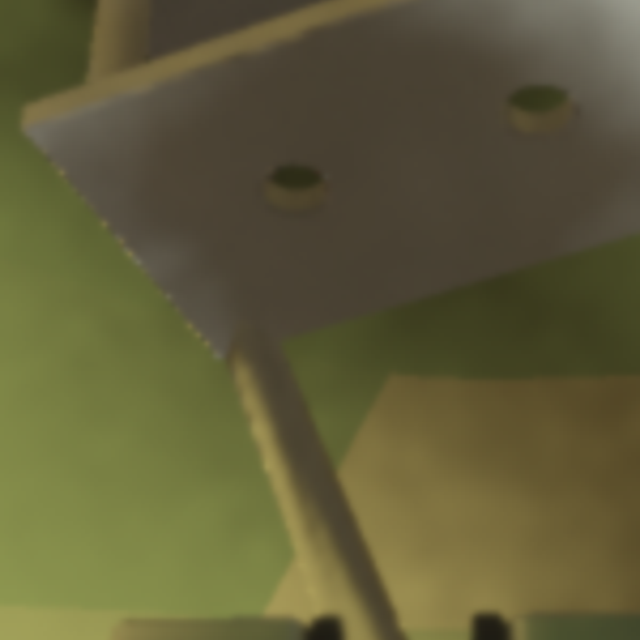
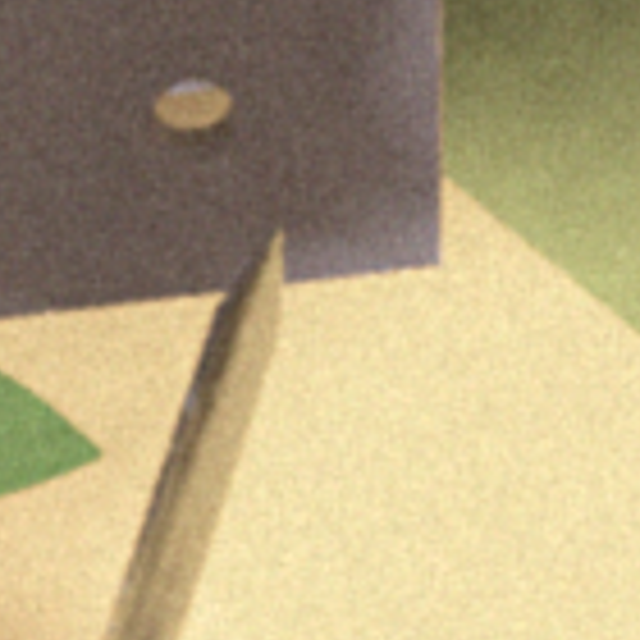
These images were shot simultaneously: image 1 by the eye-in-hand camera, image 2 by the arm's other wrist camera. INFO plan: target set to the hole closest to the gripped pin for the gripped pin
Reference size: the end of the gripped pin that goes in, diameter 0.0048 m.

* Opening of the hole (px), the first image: (294, 192)
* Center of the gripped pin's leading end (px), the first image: (241, 323)
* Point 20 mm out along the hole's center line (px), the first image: (287, 363)
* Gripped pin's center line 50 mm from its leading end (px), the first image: (359, 619)
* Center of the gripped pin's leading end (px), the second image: (277, 231)
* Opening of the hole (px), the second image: (194, 121)
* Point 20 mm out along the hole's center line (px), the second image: (214, 303)
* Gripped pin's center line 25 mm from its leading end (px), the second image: (170, 553)
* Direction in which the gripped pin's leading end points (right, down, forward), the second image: [0.31, -0.90, 0.31]
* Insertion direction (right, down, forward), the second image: [-0.04, -0.76, 0.64]
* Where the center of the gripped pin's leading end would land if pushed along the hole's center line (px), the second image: (260, 111)
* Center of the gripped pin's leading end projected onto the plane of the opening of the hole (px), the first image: (248, 208)
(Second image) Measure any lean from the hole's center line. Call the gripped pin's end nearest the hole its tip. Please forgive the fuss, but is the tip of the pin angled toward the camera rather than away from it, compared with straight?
Yes
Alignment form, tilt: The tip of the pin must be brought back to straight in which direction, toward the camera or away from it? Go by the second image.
The tip must be brought back 18° away from the camera.
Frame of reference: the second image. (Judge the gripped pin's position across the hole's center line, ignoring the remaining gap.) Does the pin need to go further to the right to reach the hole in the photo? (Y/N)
N
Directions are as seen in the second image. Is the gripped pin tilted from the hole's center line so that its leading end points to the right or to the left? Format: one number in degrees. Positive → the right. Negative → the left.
23
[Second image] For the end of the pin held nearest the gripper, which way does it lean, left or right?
left
